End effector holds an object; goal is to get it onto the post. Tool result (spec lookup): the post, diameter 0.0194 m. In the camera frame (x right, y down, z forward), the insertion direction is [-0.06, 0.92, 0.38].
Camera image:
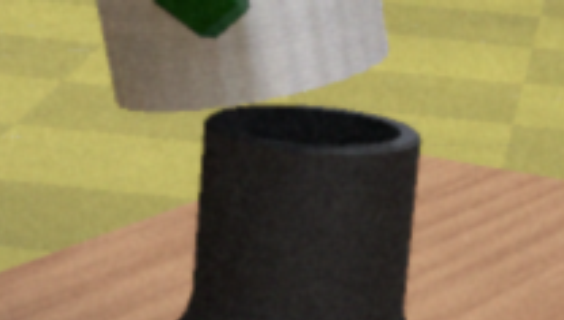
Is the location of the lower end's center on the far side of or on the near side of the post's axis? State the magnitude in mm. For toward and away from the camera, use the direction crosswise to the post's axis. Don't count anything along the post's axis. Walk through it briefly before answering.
Lower end at (251, 76), post at (312, 125)
Gap along the axis ≈ 4.1 mm
Pushed straight on, it lands at (248, 122)
Its miss has a component of 1.2 px to the near side
Scale that way ≈ 2.28 px/mm
Offset = 1.2 / 2.28 = 0.5 mm
=> near side, 0.5 mm

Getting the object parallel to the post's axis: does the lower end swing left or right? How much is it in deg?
left, 14°

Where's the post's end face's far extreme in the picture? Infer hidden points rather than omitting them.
(313, 104)

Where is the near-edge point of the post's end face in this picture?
(312, 148)

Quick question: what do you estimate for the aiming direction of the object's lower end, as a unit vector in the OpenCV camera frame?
[0.19, 0.91, 0.36]

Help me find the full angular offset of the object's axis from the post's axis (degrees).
14°
